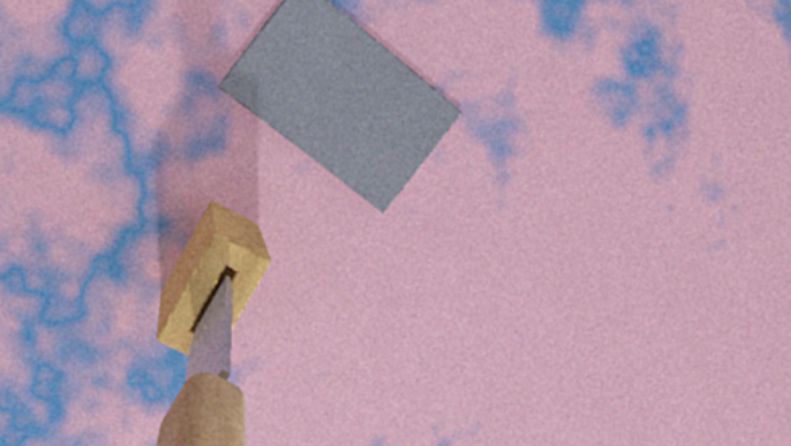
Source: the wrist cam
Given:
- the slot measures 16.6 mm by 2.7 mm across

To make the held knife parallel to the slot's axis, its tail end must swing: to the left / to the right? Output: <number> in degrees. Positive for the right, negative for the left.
4

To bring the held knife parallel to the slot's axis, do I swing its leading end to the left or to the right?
left
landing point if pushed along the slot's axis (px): (212, 302)
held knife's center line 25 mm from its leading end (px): (208, 353)

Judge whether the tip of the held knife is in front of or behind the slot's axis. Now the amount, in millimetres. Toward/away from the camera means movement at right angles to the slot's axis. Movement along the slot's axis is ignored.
0.2 mm behind

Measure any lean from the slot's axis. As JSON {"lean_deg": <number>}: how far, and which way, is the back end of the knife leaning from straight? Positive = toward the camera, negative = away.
{"lean_deg": -2}

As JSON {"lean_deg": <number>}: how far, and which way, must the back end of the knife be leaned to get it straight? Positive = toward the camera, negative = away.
{"lean_deg": 2}
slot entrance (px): (213, 301)
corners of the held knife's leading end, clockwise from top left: (226, 275), (229, 277), (199, 330), (195, 329)
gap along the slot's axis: 0.6 mm
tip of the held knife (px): (212, 303)

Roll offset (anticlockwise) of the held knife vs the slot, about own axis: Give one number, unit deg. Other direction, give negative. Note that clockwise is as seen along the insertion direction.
0
